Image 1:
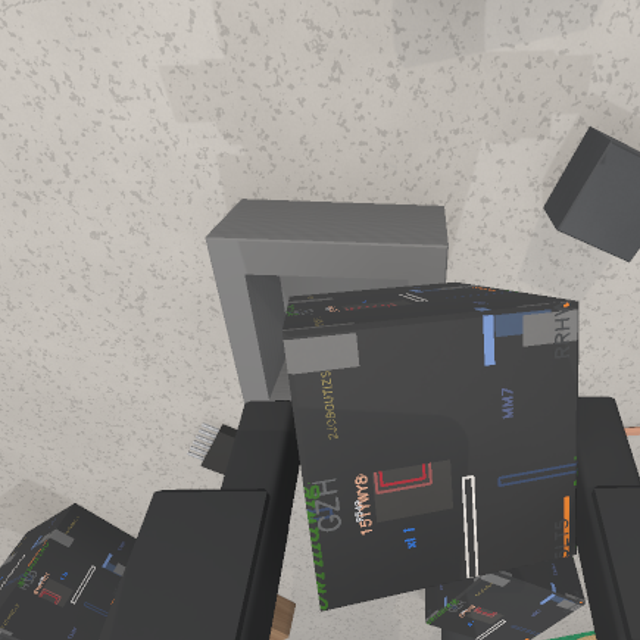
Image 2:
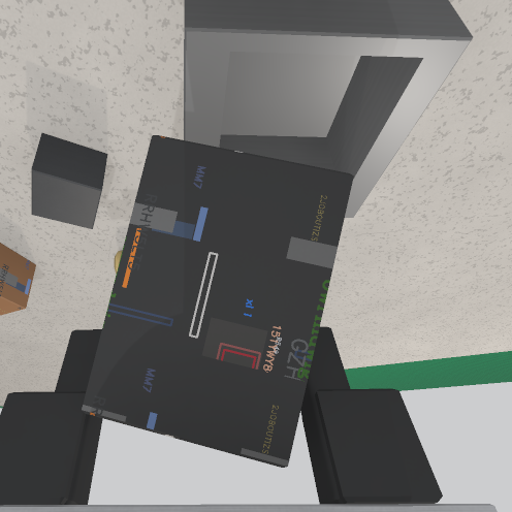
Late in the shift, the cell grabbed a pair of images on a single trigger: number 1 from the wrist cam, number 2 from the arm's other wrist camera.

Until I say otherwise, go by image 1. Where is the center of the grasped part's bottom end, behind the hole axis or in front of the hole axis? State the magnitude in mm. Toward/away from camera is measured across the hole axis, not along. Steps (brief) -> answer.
Image 1: leading end at [382, 369], hole at [332, 345]
Image 2: leading end at [243, 192], hole at [297, 140]
Let g be the gap along the axis, d the offset away from image 1's camera, and s the offset to the right in image 1
s ≈ 18.8 mm
In image 1 it looks 3.6 mm out along the axis: 0.57 g + 0.82 d - 0.07 s = 3.6
In image 2 it looks 9.8 mm out along the axis: 0.65 g - 0.6 d - 0.46 s = 9.8
Solving: g = 20.7 mm, d = -8.4 mm
Final answer: 8.4 mm in front
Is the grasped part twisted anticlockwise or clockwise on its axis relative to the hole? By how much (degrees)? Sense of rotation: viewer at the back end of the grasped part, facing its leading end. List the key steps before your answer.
Across its leading end, its midline runs from [303, 379] to [456, 360]
Matched to the hole, that would run from [303, 375] to [456, 364]
So it's rolled about 3° anticlockwise
Final answer: 3° anticlockwise
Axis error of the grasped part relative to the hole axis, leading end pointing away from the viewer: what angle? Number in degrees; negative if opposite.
26
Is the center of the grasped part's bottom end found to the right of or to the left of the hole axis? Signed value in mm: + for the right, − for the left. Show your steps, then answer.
Leading end at [382, 369], hole at [332, 345]
Gap along the axis ≈ 20.7 mm
Pushed straight in, it lands at [386, 336]
Its miss has a component of 51.1 px to the right
Scale that way ≈ 2.72 px/mm
Offset = 51.1 / 2.72 = 18.8 mm
Final answer: 18.8
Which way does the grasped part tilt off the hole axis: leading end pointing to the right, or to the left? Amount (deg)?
8° left
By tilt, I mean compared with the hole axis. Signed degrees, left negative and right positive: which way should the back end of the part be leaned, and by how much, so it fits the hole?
-8°
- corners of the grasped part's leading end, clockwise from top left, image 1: [293, 299], [452, 285], [459, 431], [313, 453]
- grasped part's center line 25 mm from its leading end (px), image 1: [396, 388]
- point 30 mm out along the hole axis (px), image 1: [318, 396]
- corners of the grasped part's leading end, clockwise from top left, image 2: [156, 134], [349, 173], [301, 231], [178, 204]
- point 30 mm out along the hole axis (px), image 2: [311, 205]
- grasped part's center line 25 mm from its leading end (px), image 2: [226, 263]
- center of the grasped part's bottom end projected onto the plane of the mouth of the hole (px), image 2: [239, 150]
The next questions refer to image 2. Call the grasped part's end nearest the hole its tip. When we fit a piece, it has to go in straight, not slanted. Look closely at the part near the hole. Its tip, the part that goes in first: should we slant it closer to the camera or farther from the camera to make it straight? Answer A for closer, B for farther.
B
